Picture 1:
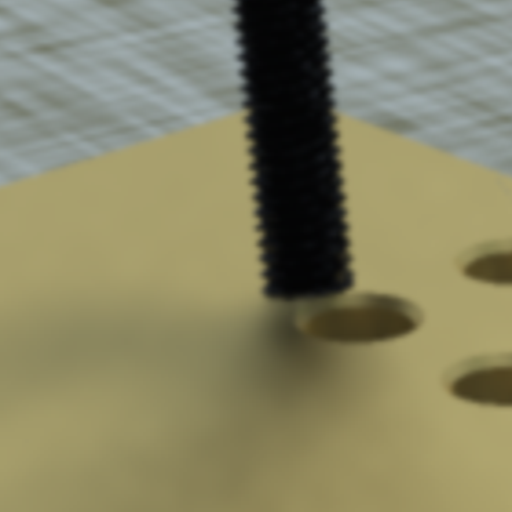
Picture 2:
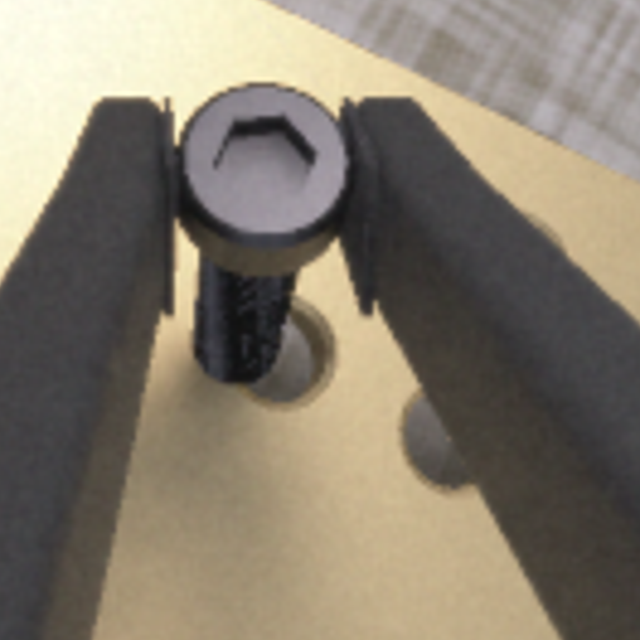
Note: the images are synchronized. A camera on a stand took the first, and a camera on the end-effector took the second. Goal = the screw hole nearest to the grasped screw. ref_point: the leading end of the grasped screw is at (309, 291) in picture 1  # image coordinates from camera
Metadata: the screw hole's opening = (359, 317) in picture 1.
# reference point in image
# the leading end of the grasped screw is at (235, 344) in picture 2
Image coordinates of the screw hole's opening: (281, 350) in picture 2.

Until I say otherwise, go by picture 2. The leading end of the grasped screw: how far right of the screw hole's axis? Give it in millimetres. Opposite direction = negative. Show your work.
Tip at (235, 344), screw hole at (281, 350)
Gap along the axis ≈ 2.0 mm
Pushed straight in, it lands at (232, 347)
Its miss has a component of 48.9 px left
Scale that way ≈ 8.62 px/mm
Offset = 48.9 / 8.62 = 5.7 mm
Answer: -5.7
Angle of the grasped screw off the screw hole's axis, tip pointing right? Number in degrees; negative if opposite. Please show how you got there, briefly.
Tip at (235, 344)
50 mm back along its center line: (265, 160)
If it were straight, that would be at (361, 245)
The difference has a component of 89.6 px left
At about 11.63 px/mm, that's 89.6 / 11.63 = 7.7 mm
Its tail end leans asin(7.7 / 50) = 9° that way, so its tip points right
Answer: 9
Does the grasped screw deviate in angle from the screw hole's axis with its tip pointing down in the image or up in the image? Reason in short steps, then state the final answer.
Tip at (235, 344)
50 mm back along its center line: (265, 160)
If it were straight, that would be at (361, 245)
The difference has a component of 85.0 px up in the image
At about 11.68 px/mm, that's 85.0 / 11.68 = 7.3 mm
Its tail end leans asin(7.3 / 50) = 8° that way, so its tip points down in the image
Answer: down
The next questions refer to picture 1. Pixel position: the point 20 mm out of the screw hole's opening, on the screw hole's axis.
(355, 133)
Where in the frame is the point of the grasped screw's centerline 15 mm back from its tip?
(293, 146)
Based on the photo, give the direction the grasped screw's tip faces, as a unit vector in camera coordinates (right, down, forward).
[0.09, 0.97, 0.24]
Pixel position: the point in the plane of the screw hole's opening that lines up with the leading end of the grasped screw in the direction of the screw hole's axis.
(309, 308)
